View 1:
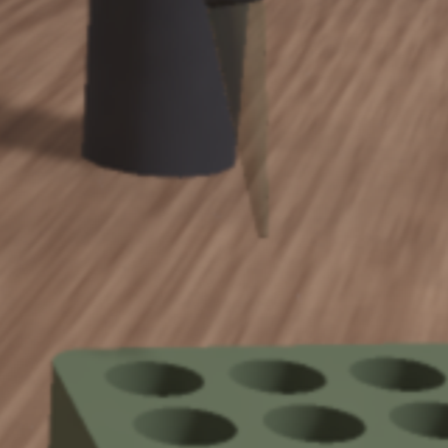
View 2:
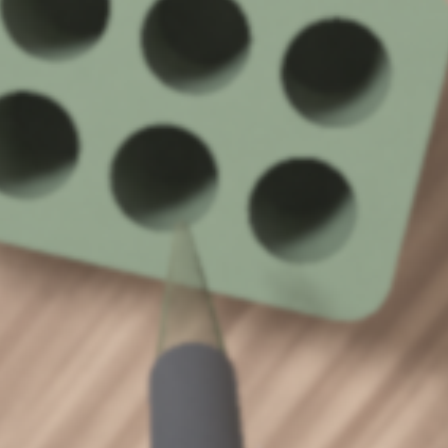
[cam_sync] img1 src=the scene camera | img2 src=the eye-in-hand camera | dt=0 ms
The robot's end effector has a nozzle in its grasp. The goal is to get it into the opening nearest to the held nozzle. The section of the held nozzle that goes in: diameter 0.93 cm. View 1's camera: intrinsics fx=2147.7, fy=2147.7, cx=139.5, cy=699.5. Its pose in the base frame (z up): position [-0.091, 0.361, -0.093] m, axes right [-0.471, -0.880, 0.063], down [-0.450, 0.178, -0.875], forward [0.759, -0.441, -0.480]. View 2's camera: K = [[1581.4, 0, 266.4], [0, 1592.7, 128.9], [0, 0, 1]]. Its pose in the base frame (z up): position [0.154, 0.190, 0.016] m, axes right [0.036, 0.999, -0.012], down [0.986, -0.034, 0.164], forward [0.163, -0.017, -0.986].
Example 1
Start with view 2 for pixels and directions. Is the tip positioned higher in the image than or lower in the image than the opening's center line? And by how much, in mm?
Lower, 1.9 mm
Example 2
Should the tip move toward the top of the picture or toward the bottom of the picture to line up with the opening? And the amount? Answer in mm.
Up, 1.9 mm
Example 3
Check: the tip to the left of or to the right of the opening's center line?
Right
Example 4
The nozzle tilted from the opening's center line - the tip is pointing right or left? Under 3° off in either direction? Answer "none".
Left
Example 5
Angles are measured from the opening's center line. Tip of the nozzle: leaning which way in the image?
Left
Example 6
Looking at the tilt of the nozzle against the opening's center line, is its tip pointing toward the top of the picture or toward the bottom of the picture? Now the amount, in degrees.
Up, 15°
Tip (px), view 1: (263,237)
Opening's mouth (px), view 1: (277,376)
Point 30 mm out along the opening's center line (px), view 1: (295,202)
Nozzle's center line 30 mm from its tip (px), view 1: (241,48)
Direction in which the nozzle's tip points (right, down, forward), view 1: [0.14, 0.94, 0.30]
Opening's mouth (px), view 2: (164,178)
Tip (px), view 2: (182,225)
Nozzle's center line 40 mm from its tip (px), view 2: (193,391)
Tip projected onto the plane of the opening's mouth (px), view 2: (192,190)
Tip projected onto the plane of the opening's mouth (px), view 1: (250,375)
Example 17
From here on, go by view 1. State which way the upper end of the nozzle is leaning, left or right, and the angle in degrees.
Left, 12 degrees
